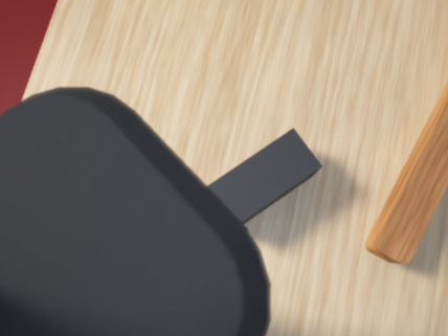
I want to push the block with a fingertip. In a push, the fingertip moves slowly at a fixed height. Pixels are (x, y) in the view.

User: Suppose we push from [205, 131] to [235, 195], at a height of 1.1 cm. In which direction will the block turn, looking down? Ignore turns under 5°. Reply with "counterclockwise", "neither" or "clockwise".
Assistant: counterclockwise
